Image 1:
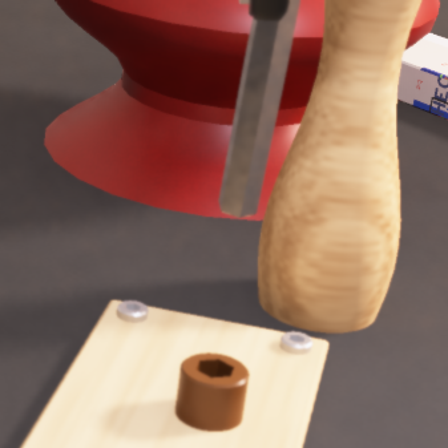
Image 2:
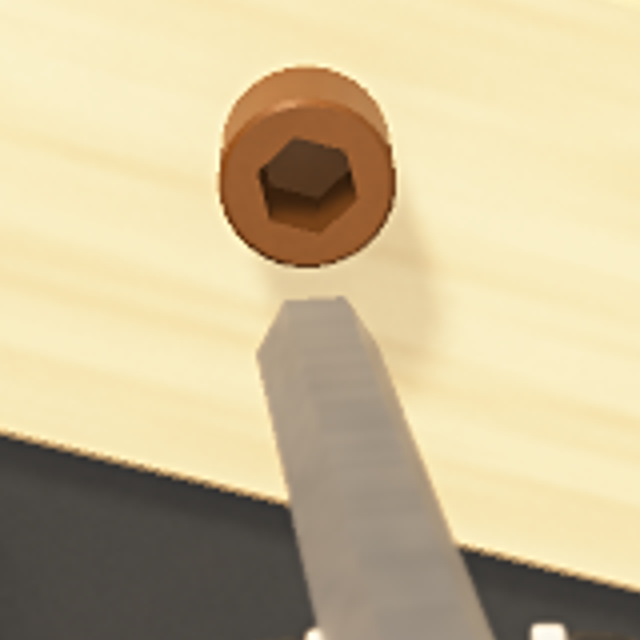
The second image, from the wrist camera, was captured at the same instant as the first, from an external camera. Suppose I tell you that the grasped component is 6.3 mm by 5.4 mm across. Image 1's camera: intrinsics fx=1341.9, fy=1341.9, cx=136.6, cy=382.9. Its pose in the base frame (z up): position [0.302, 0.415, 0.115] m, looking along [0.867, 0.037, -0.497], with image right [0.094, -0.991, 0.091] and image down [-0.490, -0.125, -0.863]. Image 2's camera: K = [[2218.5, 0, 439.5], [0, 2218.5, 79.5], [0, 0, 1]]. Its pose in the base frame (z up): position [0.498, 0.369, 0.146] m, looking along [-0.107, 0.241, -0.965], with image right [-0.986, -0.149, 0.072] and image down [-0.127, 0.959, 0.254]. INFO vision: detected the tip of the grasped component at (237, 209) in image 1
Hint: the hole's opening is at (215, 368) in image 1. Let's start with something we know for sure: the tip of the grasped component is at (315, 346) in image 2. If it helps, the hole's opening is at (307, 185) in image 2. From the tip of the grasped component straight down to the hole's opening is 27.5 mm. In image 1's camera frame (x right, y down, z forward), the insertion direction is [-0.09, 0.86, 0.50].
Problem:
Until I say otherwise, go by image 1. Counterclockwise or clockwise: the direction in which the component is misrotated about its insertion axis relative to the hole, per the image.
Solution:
counterclockwise
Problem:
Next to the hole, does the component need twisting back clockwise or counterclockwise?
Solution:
clockwise
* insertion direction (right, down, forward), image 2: [-0.07, -0.25, 0.96]
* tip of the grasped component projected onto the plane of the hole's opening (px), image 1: (215, 368)
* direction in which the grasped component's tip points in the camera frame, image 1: [-0.13, 0.81, 0.57]
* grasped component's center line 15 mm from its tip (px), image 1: (255, 116)
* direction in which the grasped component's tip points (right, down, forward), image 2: [-0.16, -0.22, 0.96]
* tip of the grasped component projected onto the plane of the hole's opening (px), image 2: (308, 185)
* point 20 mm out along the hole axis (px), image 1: (230, 254)
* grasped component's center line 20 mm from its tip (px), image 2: (364, 502)
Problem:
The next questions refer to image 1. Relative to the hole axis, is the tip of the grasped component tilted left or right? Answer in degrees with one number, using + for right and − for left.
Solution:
-3
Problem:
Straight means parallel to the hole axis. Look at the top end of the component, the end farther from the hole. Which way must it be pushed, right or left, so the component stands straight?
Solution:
Left
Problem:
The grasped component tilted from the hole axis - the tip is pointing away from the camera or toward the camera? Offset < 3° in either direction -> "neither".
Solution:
away
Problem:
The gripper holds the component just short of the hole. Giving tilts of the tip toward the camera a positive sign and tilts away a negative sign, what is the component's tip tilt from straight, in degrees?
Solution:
-4°
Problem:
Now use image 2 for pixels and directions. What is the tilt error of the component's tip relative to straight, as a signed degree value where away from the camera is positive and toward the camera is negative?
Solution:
+2°
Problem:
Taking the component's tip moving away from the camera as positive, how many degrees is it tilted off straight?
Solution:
2°
